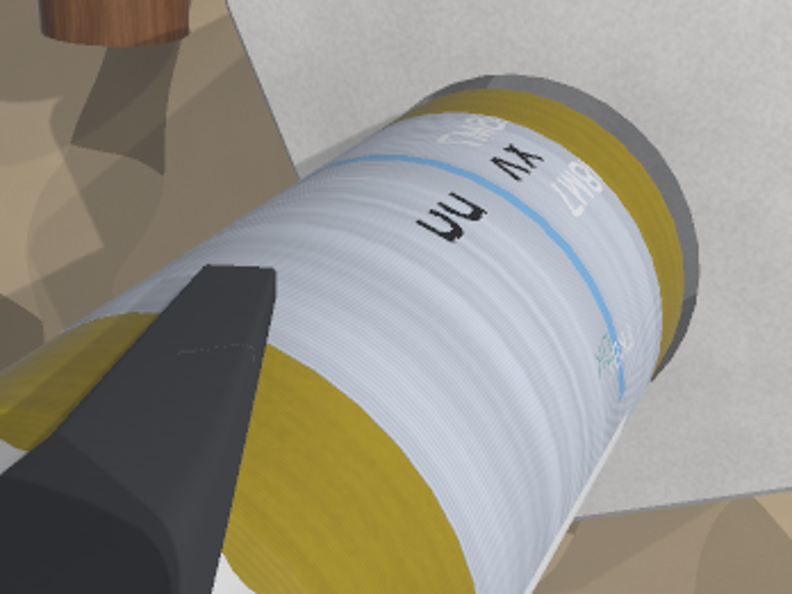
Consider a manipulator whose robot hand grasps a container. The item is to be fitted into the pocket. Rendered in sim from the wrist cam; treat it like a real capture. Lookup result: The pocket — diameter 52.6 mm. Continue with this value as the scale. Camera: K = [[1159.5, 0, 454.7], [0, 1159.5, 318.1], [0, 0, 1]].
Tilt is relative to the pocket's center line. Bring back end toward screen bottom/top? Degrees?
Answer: Toward screen top, 3°
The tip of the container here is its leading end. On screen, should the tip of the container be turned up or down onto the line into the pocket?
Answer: down
